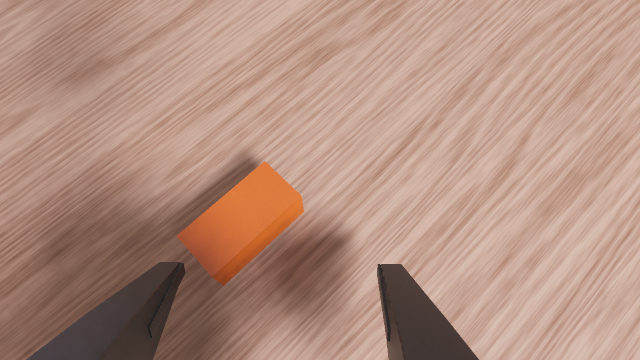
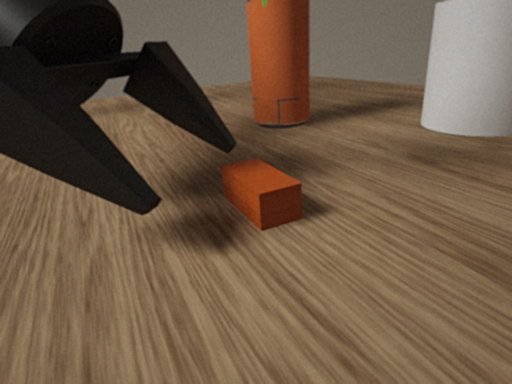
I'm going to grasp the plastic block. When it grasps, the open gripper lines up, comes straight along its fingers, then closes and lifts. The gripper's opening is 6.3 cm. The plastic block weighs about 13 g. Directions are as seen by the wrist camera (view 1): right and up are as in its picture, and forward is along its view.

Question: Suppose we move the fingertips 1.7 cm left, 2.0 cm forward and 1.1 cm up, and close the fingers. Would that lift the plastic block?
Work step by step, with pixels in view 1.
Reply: Open fingertips: (157, 228) and (325, 229)
Their height above the table: 0.9 cm
Way in: clear.
The fingers overlap it by 1.5 cm from their tips.
Width at the pads: 3.3 cm
Once gripped, the pads press on it about 5° from head-on.
Weight: about 13 g
Center of mass: (244, 223)
The pads can hold that.
Answer: Yes.

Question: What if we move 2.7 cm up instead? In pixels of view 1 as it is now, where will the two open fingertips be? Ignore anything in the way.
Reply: (185, 183) and (378, 184)

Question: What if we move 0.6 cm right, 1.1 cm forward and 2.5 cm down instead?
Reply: (211, 330) and (389, 333)

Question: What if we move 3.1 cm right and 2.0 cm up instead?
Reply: (278, 207) and (472, 208)

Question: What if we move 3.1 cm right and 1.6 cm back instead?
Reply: (273, 278) and (491, 280)

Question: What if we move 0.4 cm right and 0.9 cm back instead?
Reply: (188, 273) and (394, 275)

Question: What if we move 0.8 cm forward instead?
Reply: (191, 262) and (374, 264)
